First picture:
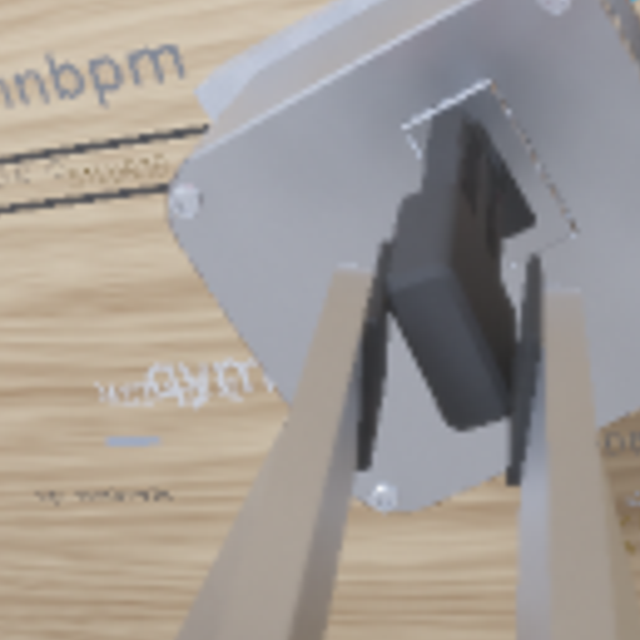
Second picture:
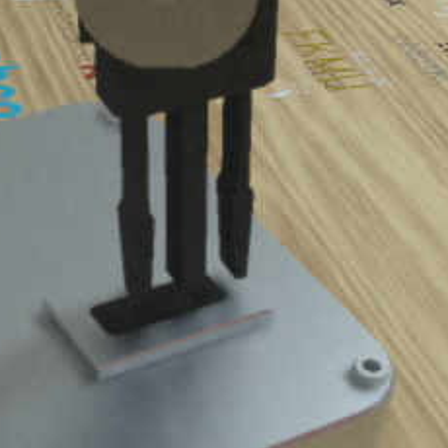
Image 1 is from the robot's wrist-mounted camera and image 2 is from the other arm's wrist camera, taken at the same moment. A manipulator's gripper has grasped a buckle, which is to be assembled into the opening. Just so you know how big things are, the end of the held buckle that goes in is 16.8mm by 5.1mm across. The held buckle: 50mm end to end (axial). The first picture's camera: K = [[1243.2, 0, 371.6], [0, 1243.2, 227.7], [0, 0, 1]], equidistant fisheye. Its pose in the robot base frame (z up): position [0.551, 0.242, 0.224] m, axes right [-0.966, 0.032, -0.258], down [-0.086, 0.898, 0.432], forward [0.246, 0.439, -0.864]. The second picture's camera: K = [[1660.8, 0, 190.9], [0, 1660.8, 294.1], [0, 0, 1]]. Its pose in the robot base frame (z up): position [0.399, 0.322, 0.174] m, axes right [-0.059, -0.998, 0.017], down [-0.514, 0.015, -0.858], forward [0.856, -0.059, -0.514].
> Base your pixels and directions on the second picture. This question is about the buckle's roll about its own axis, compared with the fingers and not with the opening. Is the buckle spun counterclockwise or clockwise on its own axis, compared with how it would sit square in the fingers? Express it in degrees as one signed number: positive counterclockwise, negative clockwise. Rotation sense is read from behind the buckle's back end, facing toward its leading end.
+27
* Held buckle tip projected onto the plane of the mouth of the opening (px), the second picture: [184, 289]
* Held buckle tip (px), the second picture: [186, 281]
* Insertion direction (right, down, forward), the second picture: [-0.12, 0.76, 0.64]
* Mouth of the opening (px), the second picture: [158, 303]
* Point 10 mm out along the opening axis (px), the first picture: [490, 204]
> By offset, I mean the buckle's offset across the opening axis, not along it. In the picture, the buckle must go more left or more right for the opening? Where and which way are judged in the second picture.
More left
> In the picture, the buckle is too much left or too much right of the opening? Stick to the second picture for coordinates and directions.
Too much right
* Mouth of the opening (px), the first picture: [491, 181]
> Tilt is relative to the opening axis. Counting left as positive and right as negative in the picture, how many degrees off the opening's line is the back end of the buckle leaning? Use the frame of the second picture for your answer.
7°
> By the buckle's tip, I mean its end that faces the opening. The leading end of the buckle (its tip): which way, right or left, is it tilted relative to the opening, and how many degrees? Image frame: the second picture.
Right, 7°
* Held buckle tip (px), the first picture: [468, 160]
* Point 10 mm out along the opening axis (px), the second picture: [167, 242]
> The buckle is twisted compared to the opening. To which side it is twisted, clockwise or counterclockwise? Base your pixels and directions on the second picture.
Clockwise
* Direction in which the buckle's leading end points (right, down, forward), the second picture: [0.00, 0.77, 0.64]
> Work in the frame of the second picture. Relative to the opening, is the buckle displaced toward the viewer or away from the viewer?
Away from the viewer
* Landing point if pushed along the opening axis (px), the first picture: [469, 157]
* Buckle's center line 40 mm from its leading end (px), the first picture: [454, 307]
